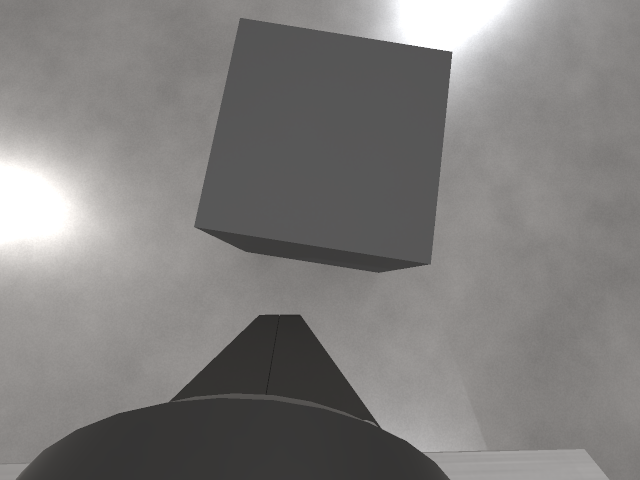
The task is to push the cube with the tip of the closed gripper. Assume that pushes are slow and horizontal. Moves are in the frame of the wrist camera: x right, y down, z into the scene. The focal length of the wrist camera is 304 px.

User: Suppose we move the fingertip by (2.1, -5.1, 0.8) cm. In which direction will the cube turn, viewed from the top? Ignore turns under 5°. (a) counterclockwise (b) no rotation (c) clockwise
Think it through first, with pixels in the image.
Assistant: The push goes from (280, 324) to (345, 168).
In the image, it goes mostly up.
The center of mass is at (325, 174). Projected to the push's height, it's at (327, 159).
The push's line passes right of the center of mass.
Pushing up, right of the center of mass, turns it counterclockwise.
Answer: a

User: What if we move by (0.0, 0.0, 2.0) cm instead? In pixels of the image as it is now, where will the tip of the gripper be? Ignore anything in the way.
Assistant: (287, 309)

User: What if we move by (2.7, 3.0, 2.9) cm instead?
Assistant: (355, 378)

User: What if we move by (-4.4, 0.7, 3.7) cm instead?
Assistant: (191, 317)

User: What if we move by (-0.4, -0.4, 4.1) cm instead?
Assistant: (284, 289)

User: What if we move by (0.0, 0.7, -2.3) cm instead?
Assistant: (268, 380)

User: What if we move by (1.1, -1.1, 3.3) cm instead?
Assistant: (316, 277)
